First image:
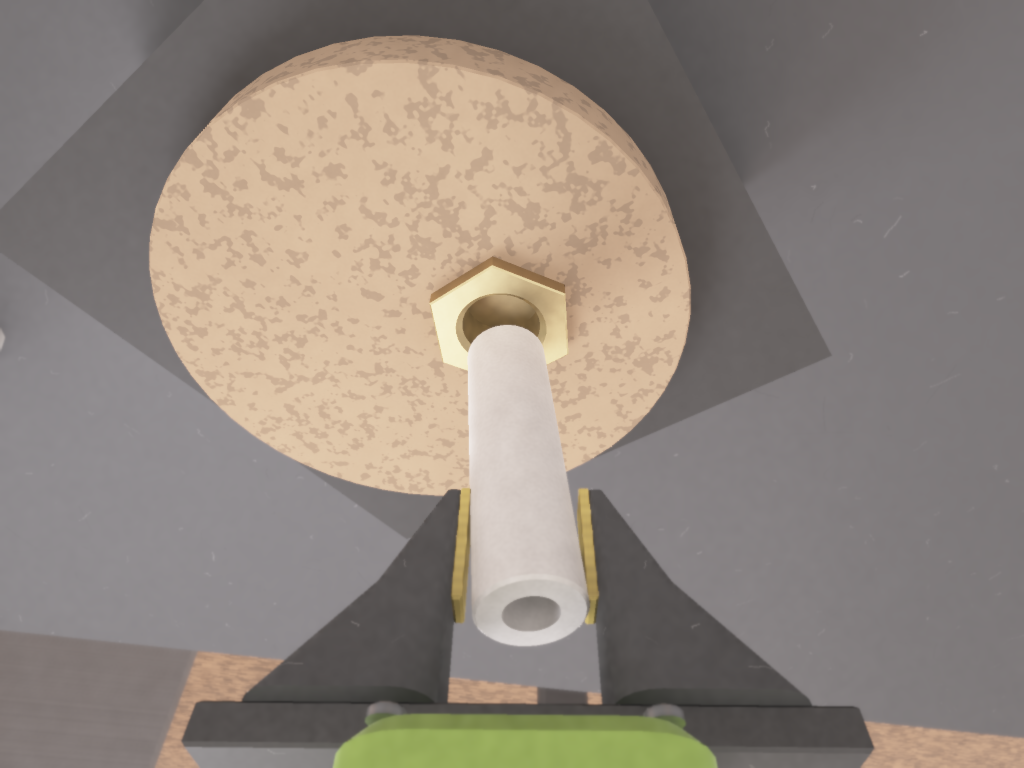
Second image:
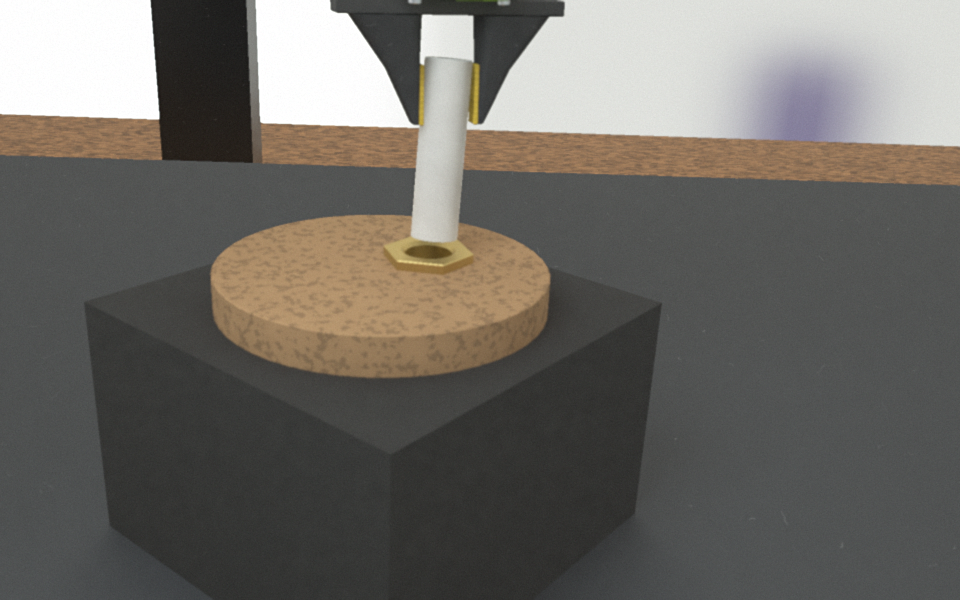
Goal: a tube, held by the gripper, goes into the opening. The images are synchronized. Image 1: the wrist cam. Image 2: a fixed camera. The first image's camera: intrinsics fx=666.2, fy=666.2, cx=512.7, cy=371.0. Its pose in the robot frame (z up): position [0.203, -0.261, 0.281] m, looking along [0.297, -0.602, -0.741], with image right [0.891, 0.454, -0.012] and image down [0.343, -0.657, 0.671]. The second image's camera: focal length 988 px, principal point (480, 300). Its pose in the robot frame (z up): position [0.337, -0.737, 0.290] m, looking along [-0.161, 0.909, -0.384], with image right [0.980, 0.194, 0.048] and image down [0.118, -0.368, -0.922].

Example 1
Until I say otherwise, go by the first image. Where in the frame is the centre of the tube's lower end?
(506, 357)
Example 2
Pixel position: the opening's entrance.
(501, 330)
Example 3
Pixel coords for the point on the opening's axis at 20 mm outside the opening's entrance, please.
(498, 384)
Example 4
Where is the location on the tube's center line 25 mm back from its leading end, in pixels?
(512, 423)
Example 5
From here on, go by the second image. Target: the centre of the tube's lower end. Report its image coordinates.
(434, 236)
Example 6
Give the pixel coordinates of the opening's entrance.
(428, 249)
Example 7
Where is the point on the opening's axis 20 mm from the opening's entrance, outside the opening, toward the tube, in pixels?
(429, 203)
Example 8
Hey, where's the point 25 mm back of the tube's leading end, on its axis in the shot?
(438, 177)
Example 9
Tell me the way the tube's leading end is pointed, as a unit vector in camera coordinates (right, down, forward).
[-0.09, 0.96, 0.27]
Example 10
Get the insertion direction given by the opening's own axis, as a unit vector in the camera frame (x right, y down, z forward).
[-0.05, 0.92, 0.38]
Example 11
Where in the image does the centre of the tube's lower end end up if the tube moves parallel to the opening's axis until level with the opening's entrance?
(433, 252)
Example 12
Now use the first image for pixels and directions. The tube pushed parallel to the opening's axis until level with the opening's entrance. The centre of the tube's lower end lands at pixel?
(506, 340)
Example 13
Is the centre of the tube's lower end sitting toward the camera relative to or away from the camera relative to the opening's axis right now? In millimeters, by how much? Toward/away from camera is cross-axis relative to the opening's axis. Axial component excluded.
away, 3.3 mm
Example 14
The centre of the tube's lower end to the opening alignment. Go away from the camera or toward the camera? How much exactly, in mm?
toward, 3.3 mm
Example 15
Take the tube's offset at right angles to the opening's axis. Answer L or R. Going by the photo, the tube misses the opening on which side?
R
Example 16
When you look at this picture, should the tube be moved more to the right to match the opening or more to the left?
left
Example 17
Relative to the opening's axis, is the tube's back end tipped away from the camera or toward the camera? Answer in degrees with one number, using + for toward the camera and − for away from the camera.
+6
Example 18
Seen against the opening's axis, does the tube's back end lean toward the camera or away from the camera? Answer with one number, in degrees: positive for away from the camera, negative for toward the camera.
-6
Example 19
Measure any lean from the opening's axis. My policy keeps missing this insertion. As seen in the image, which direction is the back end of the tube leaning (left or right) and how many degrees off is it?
Right, 4 degrees
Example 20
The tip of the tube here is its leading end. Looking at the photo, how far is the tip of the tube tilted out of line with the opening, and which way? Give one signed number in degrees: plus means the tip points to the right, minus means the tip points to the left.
-4°
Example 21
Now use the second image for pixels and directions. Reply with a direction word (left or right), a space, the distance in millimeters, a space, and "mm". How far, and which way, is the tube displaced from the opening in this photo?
right 2.2 mm
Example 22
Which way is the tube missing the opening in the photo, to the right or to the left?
It's missing it to the right.
